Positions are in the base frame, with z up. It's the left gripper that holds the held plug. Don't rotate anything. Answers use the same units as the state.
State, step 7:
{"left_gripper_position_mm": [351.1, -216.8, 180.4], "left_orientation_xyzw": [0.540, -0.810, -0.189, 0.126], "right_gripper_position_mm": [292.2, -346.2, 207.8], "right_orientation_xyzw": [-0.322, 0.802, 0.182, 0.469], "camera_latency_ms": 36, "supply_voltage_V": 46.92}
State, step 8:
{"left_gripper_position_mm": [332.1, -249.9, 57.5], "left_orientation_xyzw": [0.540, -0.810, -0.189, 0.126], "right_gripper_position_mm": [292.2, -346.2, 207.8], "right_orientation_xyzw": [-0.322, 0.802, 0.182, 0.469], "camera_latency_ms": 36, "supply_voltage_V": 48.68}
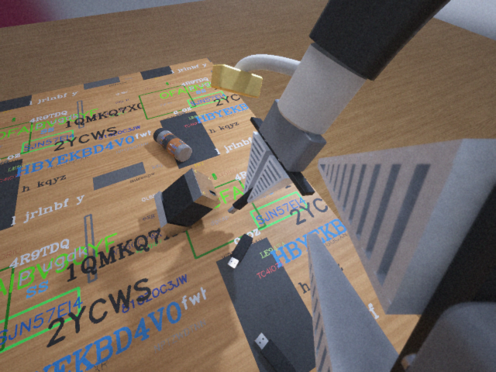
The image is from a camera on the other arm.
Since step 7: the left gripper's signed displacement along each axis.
[-19.0, -33.1, -122.9]
